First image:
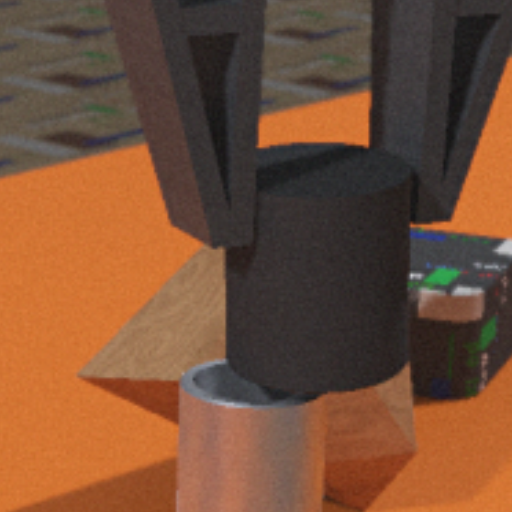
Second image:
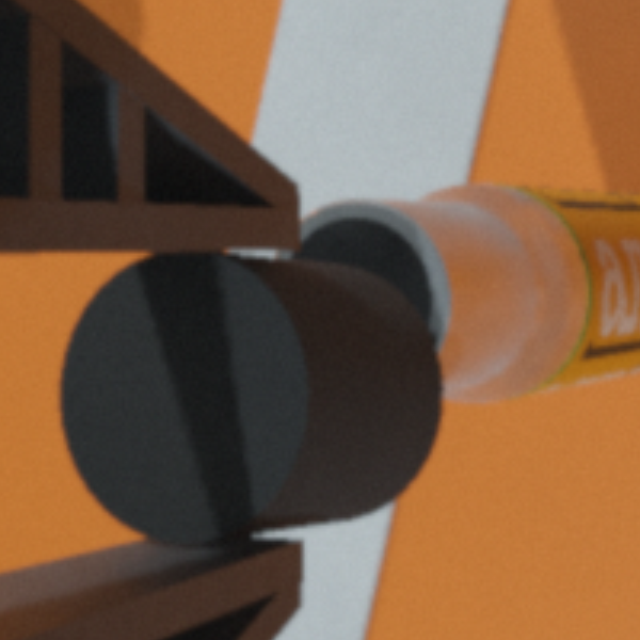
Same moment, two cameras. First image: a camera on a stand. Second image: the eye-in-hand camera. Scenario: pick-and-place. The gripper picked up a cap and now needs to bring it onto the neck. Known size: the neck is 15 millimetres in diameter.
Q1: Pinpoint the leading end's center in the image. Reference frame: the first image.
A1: (316, 359)
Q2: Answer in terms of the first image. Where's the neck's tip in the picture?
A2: (253, 380)
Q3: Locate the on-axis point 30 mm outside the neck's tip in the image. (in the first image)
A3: (263, 92)
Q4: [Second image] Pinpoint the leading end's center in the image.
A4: (328, 392)
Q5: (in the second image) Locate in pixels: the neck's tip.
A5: (354, 300)
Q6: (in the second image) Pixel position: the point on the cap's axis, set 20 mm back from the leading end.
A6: (182, 394)
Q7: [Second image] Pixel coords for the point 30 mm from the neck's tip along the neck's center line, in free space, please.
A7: (141, 315)
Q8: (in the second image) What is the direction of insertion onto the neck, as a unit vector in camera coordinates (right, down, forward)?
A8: [0.45, 0.05, 0.89]
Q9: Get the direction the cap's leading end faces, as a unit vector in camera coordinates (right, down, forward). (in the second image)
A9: [0.48, 0.11, 0.87]
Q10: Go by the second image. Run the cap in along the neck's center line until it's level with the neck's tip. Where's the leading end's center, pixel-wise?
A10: (339, 390)
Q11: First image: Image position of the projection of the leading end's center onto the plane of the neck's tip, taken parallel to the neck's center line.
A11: (316, 376)
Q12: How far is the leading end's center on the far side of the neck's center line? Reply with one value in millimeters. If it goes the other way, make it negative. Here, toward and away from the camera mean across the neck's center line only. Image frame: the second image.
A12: 2.0
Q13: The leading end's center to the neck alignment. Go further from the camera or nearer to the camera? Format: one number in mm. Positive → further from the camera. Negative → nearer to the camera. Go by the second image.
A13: -2.0
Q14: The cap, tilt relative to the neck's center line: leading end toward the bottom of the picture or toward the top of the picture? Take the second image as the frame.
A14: Down
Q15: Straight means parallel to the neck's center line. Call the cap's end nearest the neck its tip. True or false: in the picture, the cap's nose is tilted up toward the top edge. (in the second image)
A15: False
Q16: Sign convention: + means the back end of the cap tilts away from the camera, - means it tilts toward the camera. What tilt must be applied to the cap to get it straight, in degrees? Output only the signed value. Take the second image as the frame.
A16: -2
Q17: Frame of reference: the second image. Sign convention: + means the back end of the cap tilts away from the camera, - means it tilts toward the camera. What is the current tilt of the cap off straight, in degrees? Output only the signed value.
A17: +2
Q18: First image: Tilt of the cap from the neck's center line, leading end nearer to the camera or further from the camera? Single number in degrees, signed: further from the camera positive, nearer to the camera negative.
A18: 3
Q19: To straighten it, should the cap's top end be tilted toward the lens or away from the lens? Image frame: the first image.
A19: Away from the lens, 3 degrees.
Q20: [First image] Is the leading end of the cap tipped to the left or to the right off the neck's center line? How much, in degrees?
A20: Right, 2°
